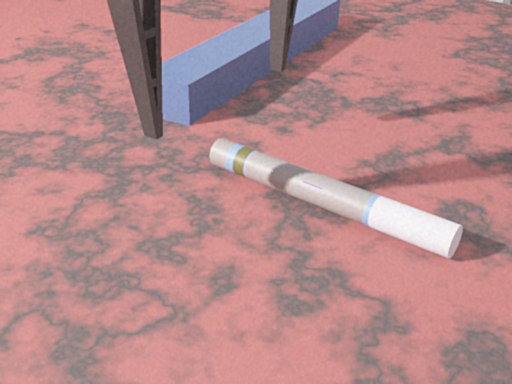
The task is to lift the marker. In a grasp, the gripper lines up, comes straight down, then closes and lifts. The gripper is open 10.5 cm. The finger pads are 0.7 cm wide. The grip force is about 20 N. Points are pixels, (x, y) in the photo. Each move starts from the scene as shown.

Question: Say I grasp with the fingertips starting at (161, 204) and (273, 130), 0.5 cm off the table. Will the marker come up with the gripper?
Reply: Yes.

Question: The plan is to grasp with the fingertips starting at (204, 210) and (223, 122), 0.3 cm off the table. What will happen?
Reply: It slips out as the fingers close.

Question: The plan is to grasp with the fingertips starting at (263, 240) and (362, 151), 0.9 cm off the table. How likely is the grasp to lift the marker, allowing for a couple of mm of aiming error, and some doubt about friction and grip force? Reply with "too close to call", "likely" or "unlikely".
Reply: too close to call

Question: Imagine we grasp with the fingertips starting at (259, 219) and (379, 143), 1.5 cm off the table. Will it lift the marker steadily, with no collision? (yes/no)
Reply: no

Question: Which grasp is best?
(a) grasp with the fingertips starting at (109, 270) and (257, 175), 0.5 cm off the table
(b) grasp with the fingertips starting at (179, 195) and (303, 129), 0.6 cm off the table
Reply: (b)

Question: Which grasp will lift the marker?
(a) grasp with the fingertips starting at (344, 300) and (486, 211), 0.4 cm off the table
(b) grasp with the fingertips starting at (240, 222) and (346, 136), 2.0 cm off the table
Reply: (a)
